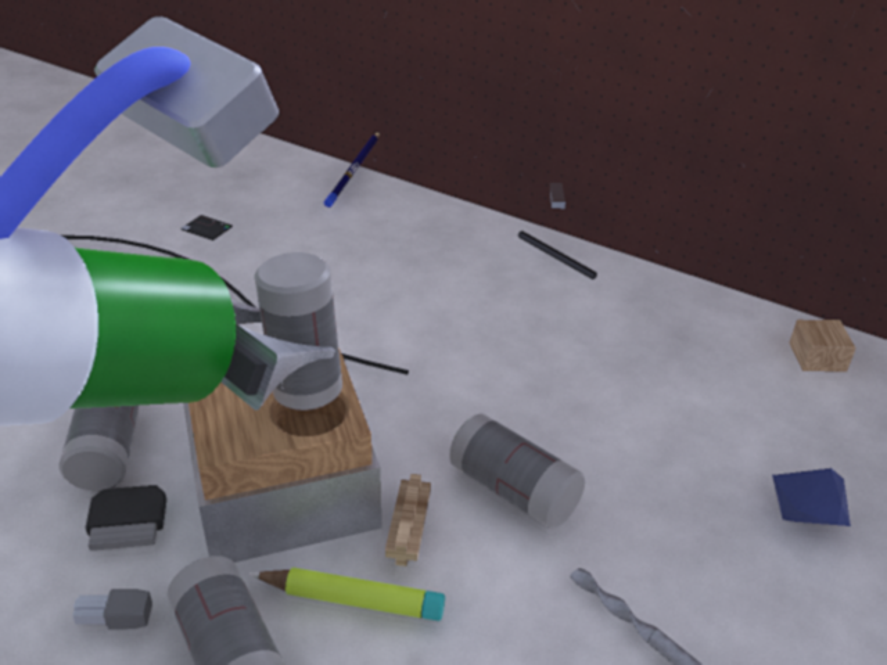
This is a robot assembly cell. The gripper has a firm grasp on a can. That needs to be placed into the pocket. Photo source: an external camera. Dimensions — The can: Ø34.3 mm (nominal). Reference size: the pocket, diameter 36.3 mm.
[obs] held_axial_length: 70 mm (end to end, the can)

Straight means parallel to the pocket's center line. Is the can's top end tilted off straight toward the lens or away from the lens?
Away from the lens, 2.8 degrees.
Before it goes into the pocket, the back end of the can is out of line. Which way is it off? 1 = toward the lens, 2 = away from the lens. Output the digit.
2
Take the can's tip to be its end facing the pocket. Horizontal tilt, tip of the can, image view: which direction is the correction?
Left
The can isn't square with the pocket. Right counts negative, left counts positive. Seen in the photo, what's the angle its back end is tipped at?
1.9°
